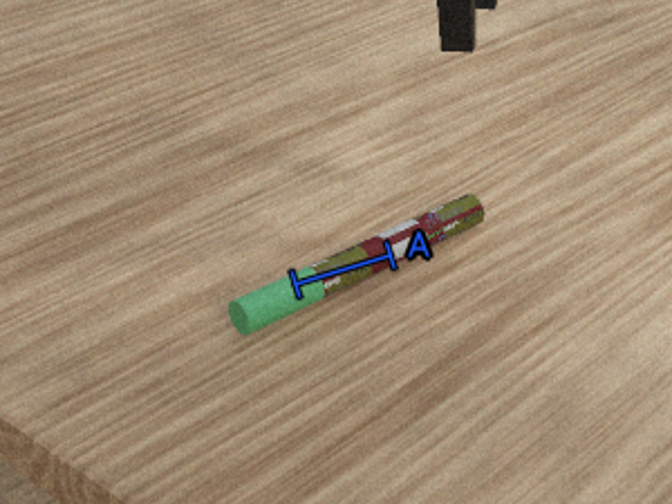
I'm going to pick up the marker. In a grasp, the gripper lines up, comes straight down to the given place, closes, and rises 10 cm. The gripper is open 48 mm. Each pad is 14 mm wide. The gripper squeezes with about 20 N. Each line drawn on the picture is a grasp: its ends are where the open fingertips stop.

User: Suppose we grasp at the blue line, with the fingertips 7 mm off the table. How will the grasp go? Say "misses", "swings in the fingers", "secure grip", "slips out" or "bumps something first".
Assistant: bumps something first
